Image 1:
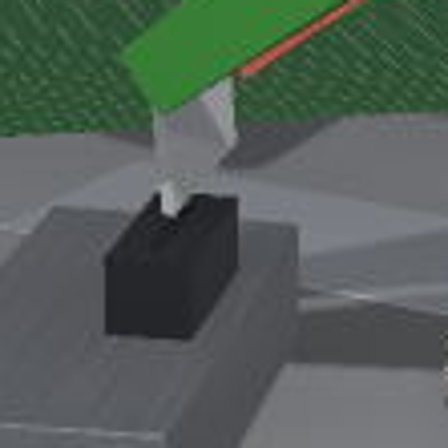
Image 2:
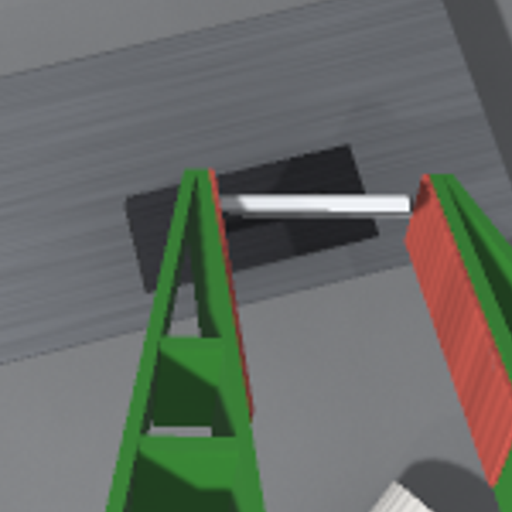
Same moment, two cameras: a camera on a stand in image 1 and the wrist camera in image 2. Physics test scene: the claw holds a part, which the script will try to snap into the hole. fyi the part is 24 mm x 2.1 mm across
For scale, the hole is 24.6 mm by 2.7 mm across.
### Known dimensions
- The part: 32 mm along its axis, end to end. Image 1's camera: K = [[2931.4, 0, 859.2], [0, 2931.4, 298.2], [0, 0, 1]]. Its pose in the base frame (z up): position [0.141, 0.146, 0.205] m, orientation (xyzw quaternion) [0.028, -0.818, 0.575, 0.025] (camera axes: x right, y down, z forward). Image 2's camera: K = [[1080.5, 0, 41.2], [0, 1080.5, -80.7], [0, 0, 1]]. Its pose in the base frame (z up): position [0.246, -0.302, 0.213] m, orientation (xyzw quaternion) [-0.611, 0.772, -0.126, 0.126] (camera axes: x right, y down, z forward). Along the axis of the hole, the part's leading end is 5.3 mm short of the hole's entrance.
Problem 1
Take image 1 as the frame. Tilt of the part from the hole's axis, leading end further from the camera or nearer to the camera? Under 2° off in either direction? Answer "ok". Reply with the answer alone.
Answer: further

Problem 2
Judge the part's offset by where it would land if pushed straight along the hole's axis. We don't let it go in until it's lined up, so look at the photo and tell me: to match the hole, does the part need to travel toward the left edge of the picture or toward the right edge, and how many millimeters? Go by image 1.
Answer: Toward the left edge, 4.5 mm

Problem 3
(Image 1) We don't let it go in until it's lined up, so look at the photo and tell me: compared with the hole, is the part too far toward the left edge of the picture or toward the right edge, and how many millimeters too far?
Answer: Toward the right edge, 4.5 mm

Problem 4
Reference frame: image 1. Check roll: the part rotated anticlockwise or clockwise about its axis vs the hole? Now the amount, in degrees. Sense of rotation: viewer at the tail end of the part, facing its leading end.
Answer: 14° clockwise

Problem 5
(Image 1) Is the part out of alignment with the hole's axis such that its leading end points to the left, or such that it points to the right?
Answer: right

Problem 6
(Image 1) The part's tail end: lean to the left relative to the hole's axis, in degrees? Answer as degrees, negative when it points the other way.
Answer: 4

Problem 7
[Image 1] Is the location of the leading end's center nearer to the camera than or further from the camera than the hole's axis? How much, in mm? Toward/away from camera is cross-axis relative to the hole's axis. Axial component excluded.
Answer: 10.2 mm further

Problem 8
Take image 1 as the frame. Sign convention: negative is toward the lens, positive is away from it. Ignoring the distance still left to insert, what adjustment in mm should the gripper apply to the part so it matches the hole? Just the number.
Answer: -10.2
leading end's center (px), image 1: (200,178)
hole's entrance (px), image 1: (173,226)
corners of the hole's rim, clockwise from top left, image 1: (182,203), (197,204), (164,249), (148,248)
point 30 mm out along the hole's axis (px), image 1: (172,57)
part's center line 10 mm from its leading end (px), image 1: (195,130)
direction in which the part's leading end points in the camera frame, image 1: [-0.06, 0.80, 0.60]
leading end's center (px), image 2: (330,210)
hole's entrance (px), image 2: (251,216)
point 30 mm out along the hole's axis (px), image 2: (284,195)
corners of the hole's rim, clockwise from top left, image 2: (172,226), (325,189), (330,206), (177,243)
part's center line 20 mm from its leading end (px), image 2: (318,206)
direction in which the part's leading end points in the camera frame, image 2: [0.33, 0.27, 0.91]
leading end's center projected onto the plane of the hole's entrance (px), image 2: (323,213)
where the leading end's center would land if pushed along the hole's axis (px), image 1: (200,207)

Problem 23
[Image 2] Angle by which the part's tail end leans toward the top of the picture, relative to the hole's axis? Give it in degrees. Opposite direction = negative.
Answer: -4

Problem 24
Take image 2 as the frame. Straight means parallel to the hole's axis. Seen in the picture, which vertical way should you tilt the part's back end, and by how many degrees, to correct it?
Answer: Up, 4°
